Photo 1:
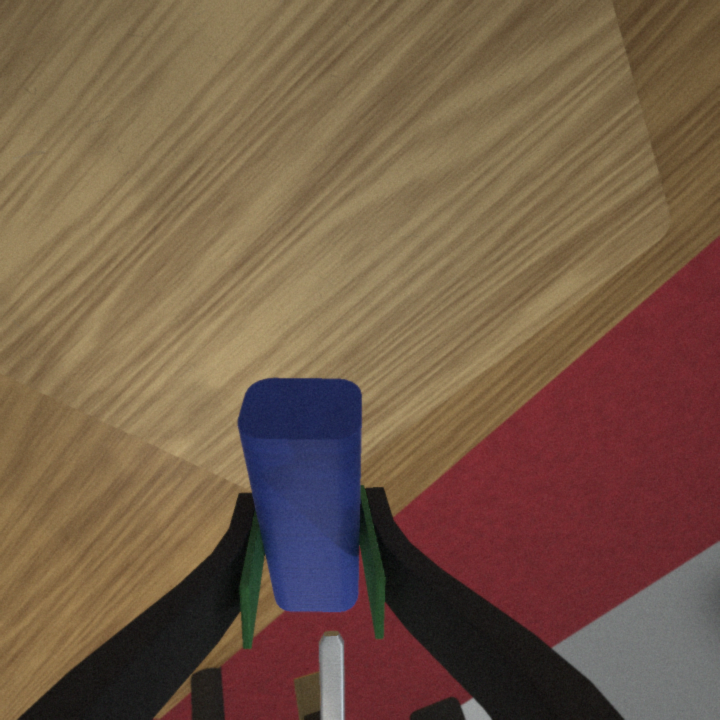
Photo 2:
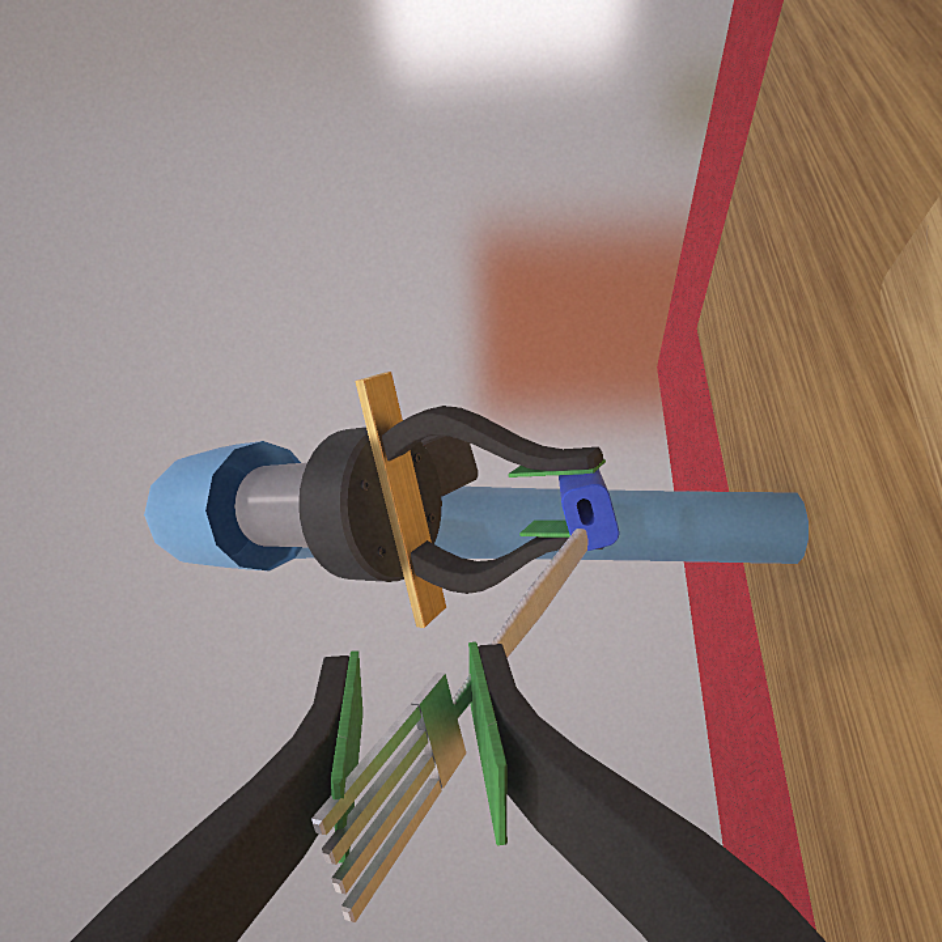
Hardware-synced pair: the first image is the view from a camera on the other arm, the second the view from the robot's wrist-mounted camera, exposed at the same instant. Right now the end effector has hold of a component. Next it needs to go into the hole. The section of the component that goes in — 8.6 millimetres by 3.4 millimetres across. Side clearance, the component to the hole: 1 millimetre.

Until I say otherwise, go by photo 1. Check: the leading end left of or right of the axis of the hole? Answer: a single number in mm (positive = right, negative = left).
0.6
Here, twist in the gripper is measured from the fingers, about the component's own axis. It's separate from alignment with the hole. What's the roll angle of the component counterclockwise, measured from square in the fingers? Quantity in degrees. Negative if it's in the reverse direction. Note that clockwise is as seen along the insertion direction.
14
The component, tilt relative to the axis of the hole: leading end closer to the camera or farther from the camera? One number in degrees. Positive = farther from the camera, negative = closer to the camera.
21
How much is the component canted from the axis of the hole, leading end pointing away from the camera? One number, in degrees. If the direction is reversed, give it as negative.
21
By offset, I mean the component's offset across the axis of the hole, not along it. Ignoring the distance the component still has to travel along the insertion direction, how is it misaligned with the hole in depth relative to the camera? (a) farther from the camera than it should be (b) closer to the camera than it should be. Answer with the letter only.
b
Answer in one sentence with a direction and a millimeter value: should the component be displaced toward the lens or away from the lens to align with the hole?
It should be displaced 2.4 mm away from the lens.
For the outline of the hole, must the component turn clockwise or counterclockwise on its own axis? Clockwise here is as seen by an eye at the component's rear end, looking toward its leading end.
Counterclockwise
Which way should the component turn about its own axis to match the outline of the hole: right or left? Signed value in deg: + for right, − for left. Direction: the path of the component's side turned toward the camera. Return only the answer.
-4
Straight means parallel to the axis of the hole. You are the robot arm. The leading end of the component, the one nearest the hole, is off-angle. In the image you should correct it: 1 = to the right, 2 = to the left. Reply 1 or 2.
2
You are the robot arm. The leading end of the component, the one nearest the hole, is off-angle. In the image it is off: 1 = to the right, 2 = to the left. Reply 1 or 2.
1
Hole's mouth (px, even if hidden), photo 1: (326, 585)
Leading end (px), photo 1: (331, 633)
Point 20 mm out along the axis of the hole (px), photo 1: (328, 614)
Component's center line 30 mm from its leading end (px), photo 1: (332, 699)
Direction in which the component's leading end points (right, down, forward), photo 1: [0.01, -0.95, -0.30]
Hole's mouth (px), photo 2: (585, 512)
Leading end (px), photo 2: (584, 536)
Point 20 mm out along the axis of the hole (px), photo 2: (589, 528)
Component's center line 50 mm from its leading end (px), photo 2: (529, 609)
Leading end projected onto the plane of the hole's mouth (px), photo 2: (579, 511)
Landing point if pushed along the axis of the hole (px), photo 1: (328, 593)
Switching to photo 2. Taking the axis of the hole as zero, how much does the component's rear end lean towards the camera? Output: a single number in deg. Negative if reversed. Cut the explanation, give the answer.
-1
